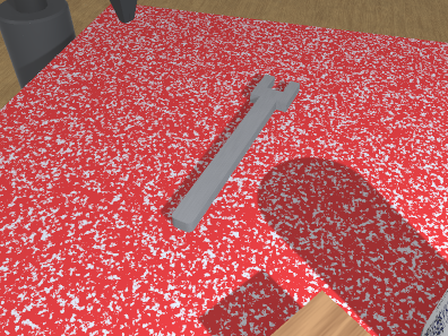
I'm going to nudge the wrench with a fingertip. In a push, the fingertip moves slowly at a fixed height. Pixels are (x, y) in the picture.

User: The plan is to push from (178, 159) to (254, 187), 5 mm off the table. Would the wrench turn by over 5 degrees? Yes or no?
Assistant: Yes
